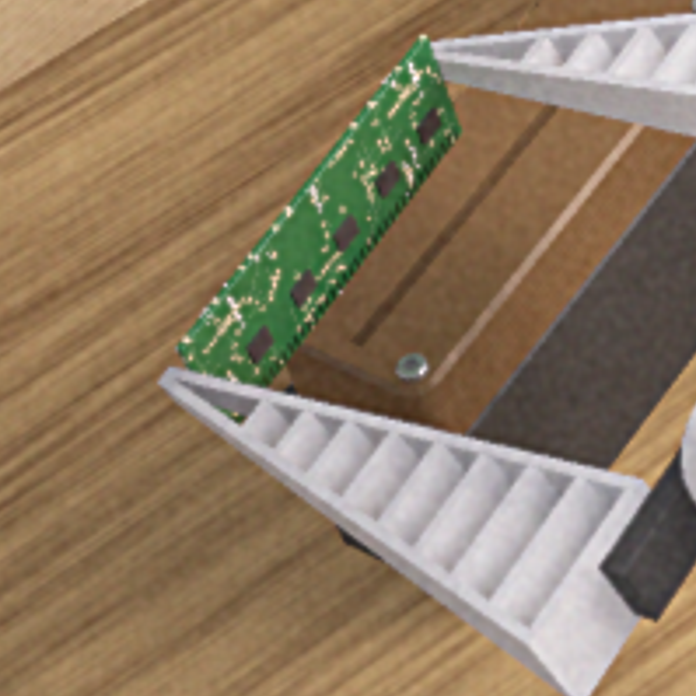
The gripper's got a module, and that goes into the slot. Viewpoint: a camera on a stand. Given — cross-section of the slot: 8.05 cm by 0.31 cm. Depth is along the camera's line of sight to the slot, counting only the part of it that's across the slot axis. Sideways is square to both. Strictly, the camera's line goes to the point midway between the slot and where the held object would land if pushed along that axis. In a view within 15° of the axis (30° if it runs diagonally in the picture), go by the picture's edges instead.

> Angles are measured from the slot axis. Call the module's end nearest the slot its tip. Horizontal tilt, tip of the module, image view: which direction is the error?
Right
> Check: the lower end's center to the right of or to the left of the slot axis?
left
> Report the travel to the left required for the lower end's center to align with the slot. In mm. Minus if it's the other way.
-29
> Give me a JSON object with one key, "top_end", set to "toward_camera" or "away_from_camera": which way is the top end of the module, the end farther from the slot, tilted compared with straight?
{"top_end": "toward_camera"}
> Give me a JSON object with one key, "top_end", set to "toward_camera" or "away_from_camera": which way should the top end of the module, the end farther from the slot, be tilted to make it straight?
{"top_end": "away_from_camera"}
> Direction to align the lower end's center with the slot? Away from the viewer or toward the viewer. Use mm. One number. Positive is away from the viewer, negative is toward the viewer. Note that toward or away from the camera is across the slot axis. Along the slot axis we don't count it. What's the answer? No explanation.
23
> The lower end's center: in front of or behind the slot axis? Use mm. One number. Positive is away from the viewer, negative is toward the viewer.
-23
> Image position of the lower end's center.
(346, 280)
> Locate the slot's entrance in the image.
(473, 202)
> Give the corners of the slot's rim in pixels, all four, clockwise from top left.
(576, 67), (588, 72), (363, 346), (350, 340)
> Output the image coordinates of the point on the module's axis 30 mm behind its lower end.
(307, 193)
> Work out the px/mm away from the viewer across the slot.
3.7
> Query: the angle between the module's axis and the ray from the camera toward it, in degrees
36°
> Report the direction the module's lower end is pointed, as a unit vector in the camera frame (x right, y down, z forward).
[0.08, 0.55, 0.83]
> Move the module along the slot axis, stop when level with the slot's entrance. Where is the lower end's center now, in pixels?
(365, 332)
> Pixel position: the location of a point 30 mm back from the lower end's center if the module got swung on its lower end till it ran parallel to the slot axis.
(308, 182)
